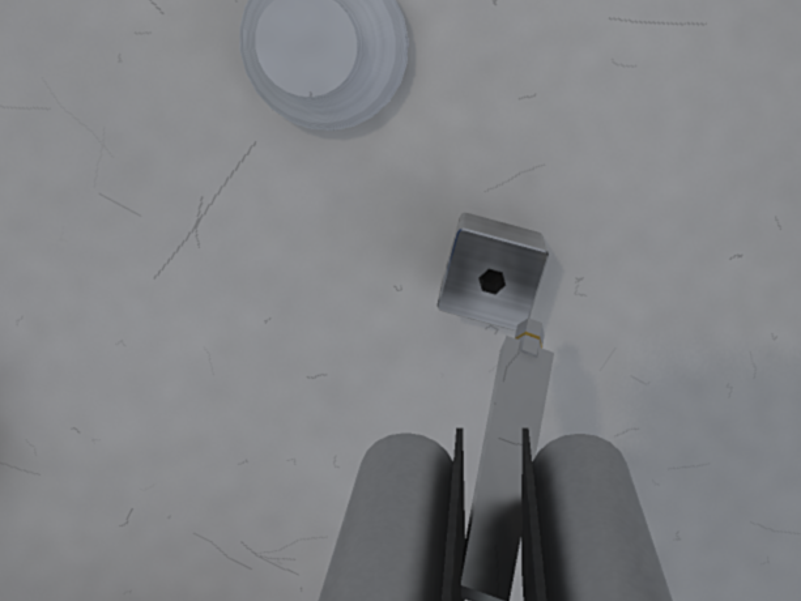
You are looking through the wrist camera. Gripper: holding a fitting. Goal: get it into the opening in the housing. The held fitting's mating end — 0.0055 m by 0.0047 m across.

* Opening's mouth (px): (492, 281)
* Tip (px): (531, 328)
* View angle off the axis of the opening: 18°
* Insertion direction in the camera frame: [0.05, -0.27, 0.96]
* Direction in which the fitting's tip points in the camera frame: [0.20, -0.52, 0.83]
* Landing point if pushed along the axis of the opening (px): (526, 297)
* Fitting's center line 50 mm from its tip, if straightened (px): (554, 477)

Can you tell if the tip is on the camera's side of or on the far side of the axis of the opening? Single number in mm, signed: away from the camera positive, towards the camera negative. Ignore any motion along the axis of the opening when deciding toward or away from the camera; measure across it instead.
4.2

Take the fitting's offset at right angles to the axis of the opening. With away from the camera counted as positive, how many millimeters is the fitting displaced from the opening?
4.2 mm

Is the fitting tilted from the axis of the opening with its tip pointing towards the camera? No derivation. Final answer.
Yes

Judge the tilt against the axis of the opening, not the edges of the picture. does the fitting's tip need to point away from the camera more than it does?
yes

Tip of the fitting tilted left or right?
Right

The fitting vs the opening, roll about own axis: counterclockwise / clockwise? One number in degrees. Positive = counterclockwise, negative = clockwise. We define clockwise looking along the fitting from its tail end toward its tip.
-4
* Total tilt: 18°
